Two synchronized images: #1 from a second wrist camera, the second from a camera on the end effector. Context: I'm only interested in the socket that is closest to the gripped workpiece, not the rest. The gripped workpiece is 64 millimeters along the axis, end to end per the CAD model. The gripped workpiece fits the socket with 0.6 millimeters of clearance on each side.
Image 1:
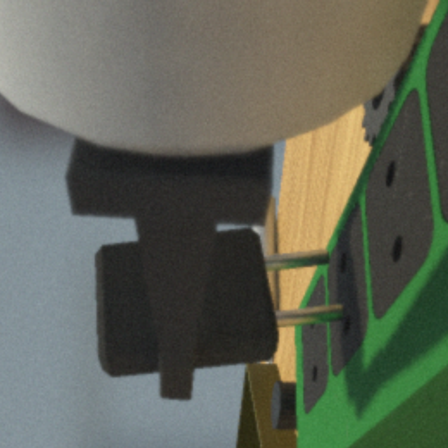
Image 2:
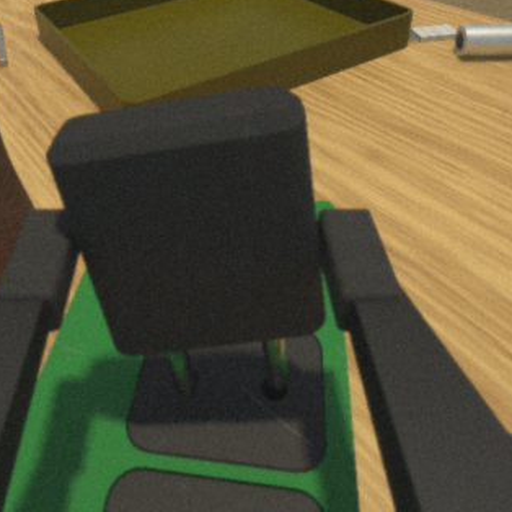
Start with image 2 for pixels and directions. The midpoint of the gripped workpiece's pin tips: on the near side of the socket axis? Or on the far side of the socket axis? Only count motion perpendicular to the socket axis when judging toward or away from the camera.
Near side

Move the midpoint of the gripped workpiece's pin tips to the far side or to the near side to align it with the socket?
Far side

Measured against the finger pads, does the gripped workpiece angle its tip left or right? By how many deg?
Right, 10.2°

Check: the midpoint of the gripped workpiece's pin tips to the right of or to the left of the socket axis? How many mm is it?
Right, 0.9 mm

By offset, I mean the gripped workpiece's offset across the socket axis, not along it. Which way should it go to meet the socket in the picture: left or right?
Left

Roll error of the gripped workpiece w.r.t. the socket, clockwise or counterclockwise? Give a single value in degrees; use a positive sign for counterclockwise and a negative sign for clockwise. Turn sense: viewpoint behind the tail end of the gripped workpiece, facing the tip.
8.8

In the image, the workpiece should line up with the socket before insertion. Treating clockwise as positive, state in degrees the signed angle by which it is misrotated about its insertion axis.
-8.8°

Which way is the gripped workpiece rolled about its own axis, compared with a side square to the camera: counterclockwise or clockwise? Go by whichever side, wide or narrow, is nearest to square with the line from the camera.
Clockwise

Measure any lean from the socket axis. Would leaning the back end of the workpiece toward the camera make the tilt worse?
No

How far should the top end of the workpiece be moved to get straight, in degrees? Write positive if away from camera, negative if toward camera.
-4.3°
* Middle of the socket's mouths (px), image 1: (345, 293)
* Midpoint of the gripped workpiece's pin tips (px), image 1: (335, 283)
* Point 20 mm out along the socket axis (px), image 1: (270, 290)
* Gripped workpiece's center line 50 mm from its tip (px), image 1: (149, 304)
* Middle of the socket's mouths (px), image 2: (229, 383)
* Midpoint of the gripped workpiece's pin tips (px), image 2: (233, 386)
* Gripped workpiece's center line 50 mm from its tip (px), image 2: (188, 188)
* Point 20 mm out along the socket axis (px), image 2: (226, 322)
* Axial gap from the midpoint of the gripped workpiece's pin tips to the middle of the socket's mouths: 3.4 mm
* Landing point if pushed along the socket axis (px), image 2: (233, 395)
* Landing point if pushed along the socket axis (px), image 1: (347, 284)

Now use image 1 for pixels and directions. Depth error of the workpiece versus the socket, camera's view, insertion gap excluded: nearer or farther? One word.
nearer

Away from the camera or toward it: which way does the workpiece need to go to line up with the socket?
away

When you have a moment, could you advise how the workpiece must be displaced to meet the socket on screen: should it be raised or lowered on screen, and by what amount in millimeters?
Lowered, 2.4 mm

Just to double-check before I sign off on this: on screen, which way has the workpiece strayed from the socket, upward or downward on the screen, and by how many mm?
Upward, 2.4 mm
